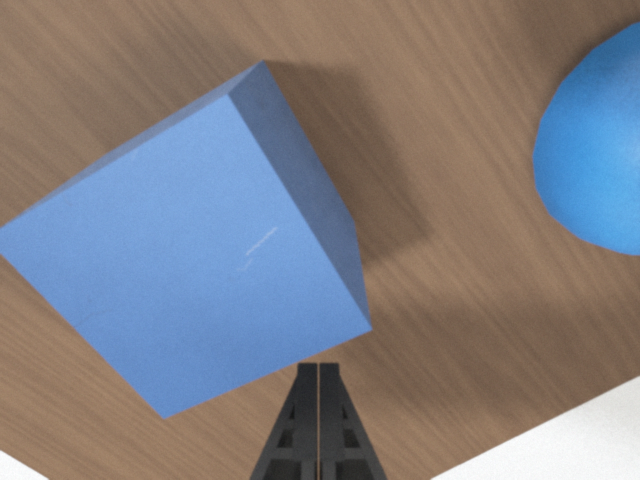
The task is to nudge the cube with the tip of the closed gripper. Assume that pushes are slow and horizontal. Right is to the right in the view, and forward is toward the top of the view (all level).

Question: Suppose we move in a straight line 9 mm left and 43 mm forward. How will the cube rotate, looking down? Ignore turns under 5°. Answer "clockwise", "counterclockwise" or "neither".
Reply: counterclockwise

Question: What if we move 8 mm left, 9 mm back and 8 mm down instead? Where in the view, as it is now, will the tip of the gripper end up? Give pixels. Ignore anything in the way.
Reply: (291, 379)

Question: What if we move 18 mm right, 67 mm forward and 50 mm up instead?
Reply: (458, 258)

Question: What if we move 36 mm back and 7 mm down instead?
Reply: (318, 440)

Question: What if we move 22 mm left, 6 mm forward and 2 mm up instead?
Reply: (238, 364)

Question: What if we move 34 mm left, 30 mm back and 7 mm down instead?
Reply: (216, 428)

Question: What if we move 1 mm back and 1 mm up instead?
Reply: (318, 378)
